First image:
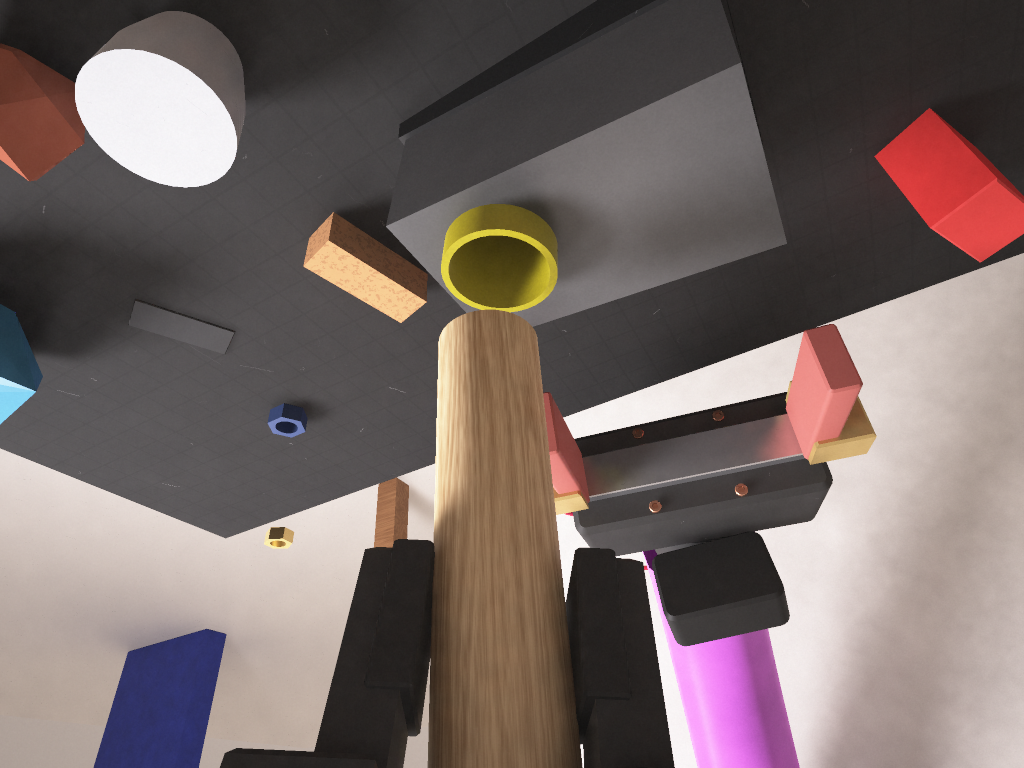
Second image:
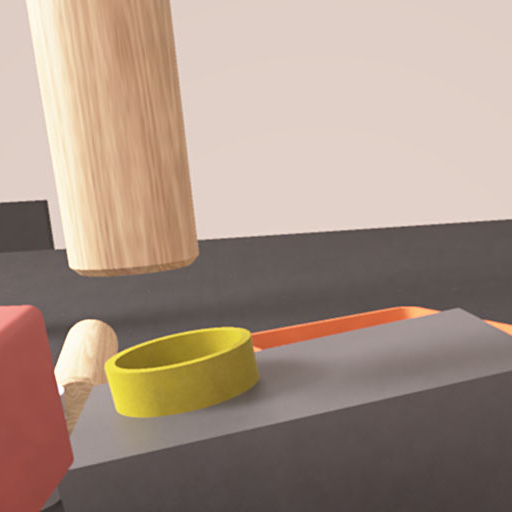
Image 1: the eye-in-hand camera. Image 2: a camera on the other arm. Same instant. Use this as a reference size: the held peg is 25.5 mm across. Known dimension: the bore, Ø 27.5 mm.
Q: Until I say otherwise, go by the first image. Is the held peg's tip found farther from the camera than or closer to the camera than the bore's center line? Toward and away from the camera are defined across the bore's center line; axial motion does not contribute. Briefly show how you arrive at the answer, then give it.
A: The first image: tip at (488, 339), bore at (499, 274)
The second image: tip at (136, 267), bore at (178, 348)
Let g be the gap along the axis, d the offset away from the first image's camera, and s the offset to the right in the first image
s ≈ -1.7 mm
In the first image it looks 16.9 mm out along the axis: 0.72 g + 0.7 d = 16.9
In the second image it looks 17.8 mm out along the axis: 0.98 g - 0.17 d - 0.13 s = 17.8
Solving: g = 18.8 mm, d = 4.8 mm
Answer: Farther

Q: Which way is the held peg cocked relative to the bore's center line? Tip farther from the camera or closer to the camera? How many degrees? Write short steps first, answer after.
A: If it were straight, the held peg would be seen about 52° from end-on
It's seen about 48° from end-on
Its back end leans 52 - 48 = 4° closer to the camera, so its tip points farther from the camera
Answer: Farther, 4 degrees

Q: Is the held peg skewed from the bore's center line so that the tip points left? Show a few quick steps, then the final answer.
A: Tip at (488, 339)
50 mm back along its center line: (495, 518)
If it were straight, that would be at (473, 524)
The difference has a component of 20.8 px right
At about 4.74 px/mm, that's 20.8 / 4.74 = 4.4 mm
Its back end leans asin(4.4 / 50) = 5° that way, so its tip points left
Answer: Yes
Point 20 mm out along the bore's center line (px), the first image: (495, 331)
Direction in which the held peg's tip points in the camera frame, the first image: [-0.05, -0.79, 0.61]
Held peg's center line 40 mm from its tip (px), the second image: (107, 54)
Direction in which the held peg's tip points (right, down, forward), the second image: [0.07, 0.96, 0.28]
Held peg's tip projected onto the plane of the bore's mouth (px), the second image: (158, 355)
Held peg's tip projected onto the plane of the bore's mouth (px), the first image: (492, 286)
